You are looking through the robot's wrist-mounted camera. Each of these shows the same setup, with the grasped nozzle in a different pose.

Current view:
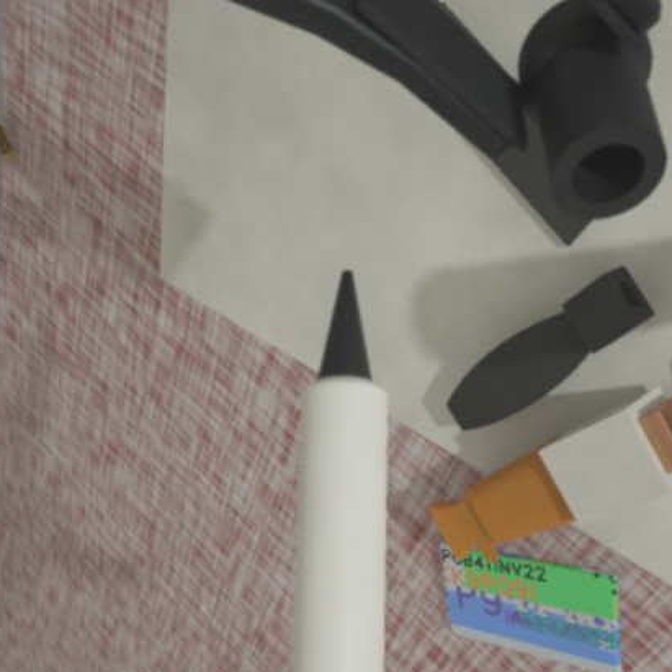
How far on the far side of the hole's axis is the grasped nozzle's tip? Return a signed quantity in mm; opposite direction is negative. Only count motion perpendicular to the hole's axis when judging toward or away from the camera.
7.8
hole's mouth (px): (607, 174)

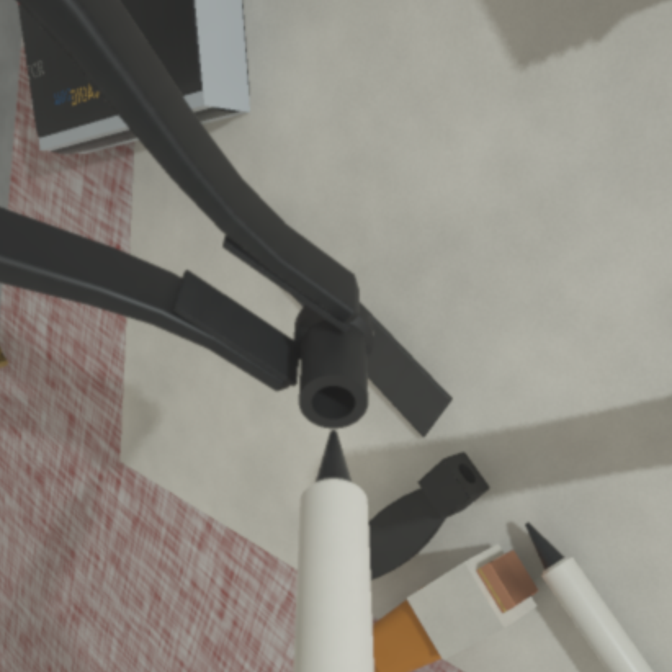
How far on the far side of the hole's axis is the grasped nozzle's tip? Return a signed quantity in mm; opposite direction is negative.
0.0
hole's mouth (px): (333, 402)

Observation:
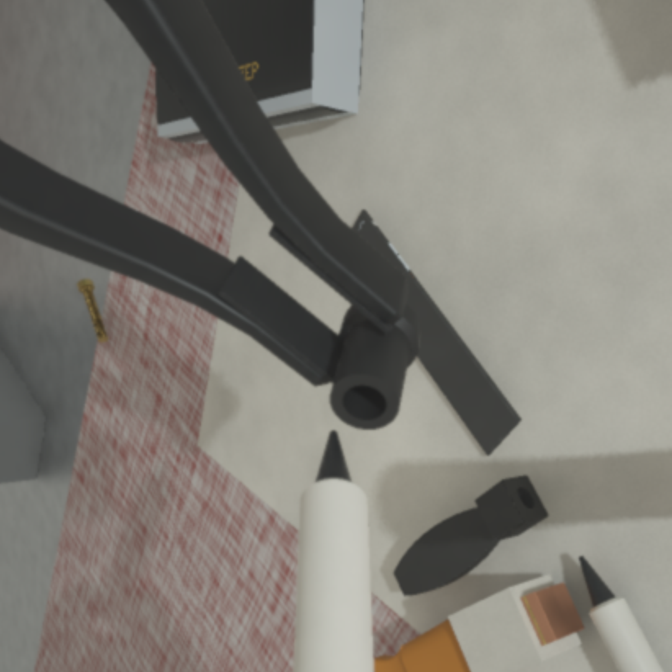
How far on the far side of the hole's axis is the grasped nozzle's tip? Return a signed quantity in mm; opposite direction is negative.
2.4
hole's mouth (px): (364, 403)

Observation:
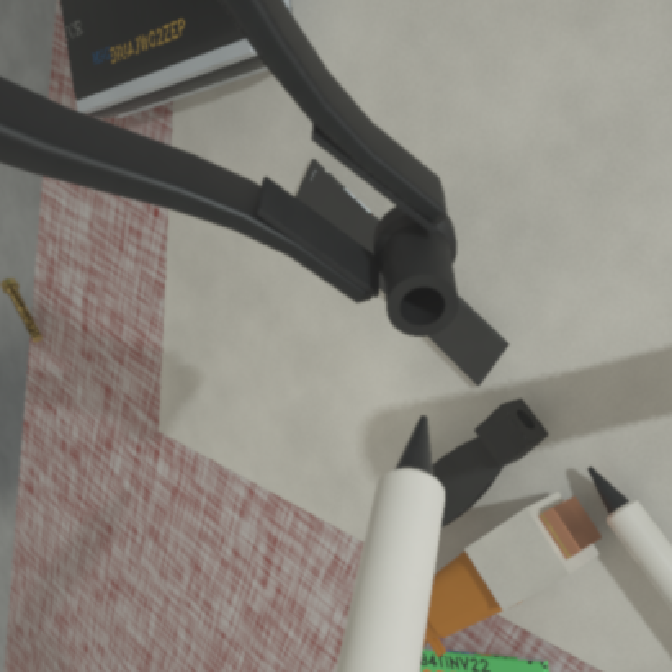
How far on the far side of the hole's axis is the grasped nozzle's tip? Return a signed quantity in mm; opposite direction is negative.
9.4
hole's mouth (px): (422, 306)

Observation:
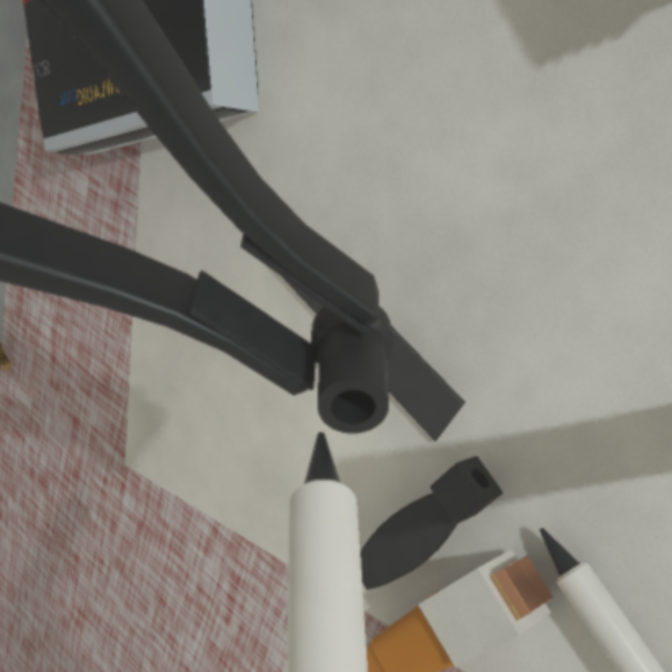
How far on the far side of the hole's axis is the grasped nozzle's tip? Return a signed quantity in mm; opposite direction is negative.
2.4
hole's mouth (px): (353, 407)

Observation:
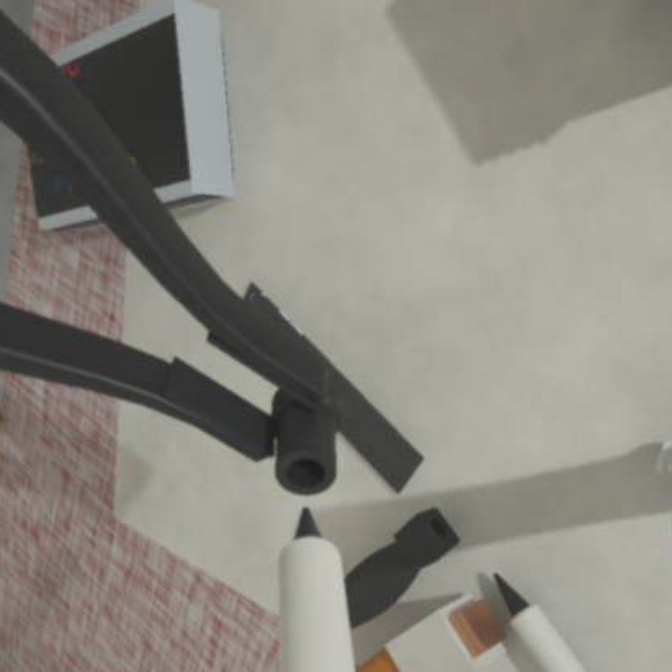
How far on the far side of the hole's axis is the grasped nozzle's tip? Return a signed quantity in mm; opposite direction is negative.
-3.6
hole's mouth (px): (305, 473)

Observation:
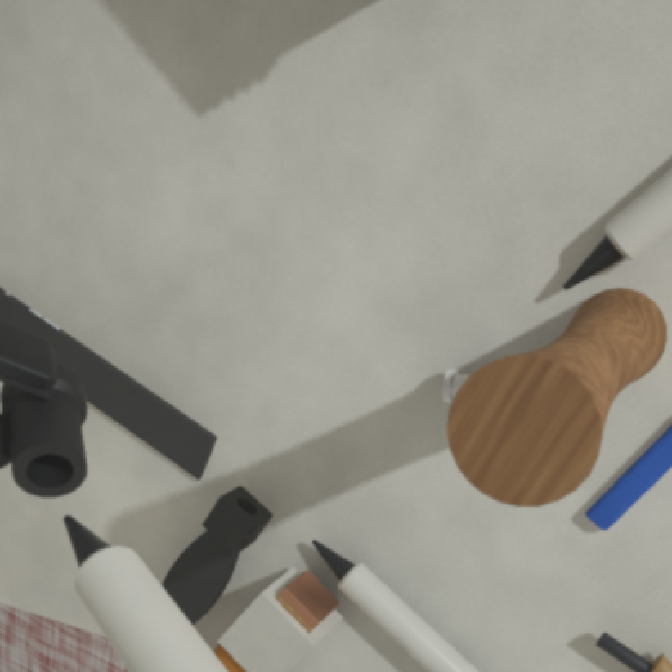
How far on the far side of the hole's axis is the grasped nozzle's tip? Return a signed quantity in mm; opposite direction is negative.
0.9
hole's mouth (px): (50, 471)

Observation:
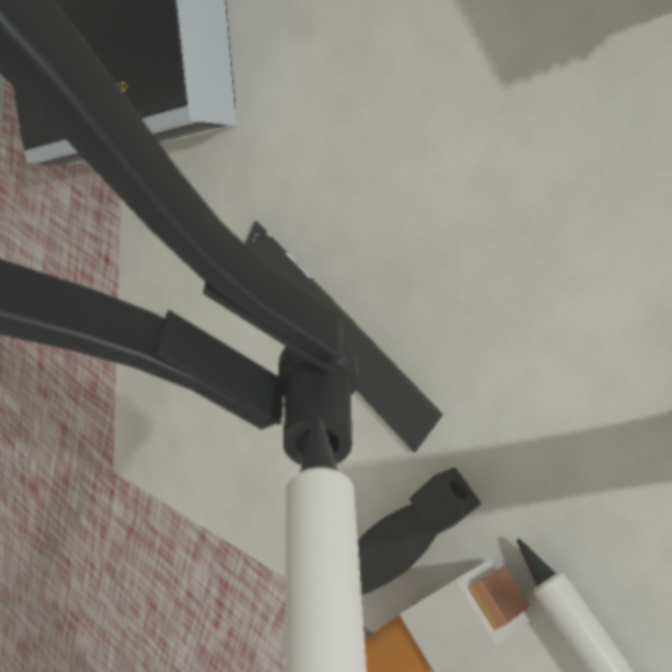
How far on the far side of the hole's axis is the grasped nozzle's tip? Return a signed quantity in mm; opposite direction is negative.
-8.5
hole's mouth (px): (317, 444)
